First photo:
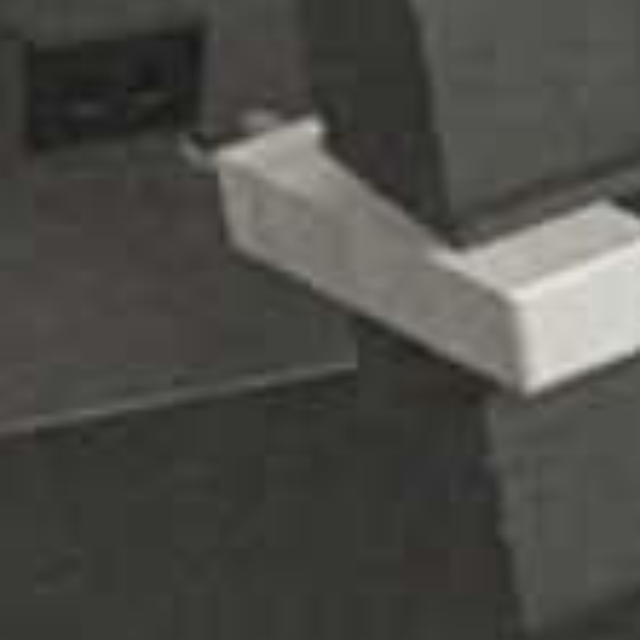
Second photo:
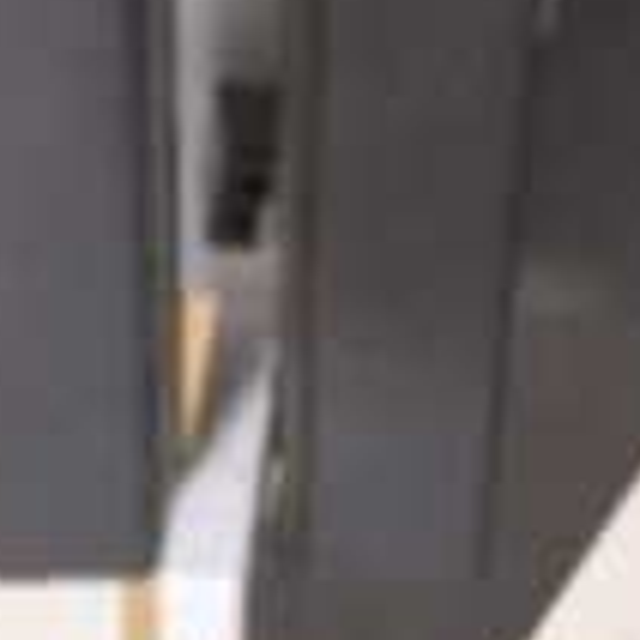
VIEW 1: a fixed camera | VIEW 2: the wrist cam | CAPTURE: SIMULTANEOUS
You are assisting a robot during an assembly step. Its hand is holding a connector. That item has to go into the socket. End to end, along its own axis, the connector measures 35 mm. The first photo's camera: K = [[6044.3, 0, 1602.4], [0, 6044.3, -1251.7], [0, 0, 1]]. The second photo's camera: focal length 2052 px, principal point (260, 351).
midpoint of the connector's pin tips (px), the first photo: (223, 134)
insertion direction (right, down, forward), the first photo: [-0.56, -0.15, 0.81]
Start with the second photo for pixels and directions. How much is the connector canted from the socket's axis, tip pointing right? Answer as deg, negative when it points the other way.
9
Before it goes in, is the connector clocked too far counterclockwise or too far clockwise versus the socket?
counterclockwise
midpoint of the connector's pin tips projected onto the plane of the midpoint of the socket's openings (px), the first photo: (172, 88)
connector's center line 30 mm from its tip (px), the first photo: (545, 287)
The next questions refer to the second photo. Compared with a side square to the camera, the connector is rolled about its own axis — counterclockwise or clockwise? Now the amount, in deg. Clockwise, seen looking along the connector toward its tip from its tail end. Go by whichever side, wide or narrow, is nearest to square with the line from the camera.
Unclear from this view: somewhere between 16 deg clockwise and 15 deg counterclockwise. A closer look or another angle would help.
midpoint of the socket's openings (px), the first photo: (119, 86)
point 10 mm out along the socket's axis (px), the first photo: (214, 175)
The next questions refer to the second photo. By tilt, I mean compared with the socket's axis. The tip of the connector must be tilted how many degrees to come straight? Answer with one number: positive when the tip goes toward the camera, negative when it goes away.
+3°
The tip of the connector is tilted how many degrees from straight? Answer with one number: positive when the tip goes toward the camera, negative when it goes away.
-3°
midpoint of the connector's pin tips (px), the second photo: (271, 225)
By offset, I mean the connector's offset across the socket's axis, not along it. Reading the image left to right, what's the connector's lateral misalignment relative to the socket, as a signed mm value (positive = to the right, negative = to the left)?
+1 mm
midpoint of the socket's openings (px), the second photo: (250, 205)
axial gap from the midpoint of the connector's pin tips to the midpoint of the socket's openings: 5 mm
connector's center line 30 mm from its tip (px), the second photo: (212, 565)
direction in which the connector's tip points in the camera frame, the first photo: [-0.56, 0.02, 0.83]
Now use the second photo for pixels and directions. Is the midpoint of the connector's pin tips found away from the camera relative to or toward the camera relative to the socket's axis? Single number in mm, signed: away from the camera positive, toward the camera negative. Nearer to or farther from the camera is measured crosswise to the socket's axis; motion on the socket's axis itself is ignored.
-2
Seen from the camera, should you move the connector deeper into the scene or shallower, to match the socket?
Deeper
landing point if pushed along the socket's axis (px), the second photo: (264, 176)
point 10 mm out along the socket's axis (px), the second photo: (263, 300)
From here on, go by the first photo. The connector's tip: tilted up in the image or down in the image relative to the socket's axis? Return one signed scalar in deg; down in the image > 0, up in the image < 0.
10
